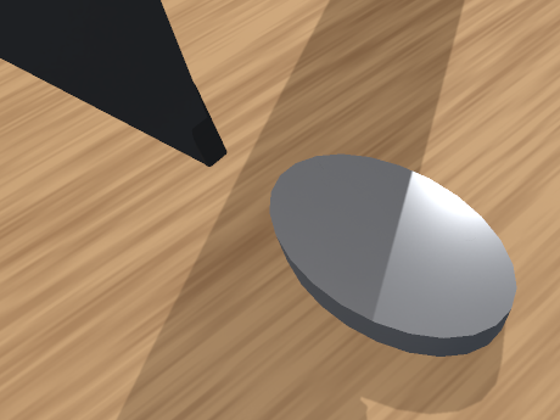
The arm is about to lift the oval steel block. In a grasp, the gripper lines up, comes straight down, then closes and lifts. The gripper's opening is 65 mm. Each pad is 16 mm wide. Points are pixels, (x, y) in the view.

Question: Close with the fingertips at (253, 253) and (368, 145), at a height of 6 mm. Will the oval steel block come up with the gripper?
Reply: No.
